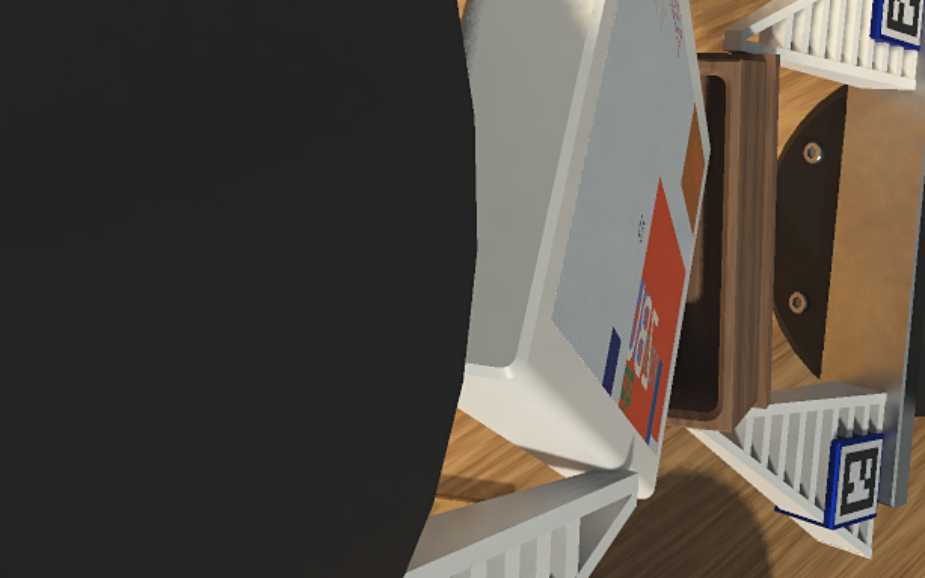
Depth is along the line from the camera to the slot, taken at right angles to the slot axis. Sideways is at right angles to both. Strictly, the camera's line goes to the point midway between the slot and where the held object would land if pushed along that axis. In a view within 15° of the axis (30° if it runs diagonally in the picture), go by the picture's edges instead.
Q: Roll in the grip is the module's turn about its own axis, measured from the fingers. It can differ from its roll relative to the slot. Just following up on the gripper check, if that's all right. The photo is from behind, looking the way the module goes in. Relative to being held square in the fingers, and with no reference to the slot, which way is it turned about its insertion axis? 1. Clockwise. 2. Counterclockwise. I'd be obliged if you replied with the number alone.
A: 1

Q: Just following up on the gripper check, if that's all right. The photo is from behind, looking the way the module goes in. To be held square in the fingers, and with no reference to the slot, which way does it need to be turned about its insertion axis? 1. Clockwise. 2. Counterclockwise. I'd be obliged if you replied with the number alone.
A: 2

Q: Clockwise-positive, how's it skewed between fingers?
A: +5°

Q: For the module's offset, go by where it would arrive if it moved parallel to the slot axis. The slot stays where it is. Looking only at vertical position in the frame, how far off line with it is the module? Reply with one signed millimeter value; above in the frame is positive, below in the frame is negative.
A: -5.6 mm

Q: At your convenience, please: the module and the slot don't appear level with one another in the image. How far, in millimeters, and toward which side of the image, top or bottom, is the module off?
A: Toward the bottom, 5.6 mm

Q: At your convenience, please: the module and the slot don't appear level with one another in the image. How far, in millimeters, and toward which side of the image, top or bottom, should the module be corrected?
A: Toward the top, 5.6 mm

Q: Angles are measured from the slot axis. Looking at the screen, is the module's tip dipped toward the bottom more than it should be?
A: Yes

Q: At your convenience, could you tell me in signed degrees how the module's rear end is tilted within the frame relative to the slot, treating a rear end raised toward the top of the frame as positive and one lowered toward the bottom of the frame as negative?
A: +16°

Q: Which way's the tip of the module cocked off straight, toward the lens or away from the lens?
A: Away

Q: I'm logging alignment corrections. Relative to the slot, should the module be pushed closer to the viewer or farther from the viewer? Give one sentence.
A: It should be pushed closer to the viewer.

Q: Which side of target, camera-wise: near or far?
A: Far.

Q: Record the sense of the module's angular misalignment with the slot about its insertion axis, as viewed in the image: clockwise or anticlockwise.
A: clockwise
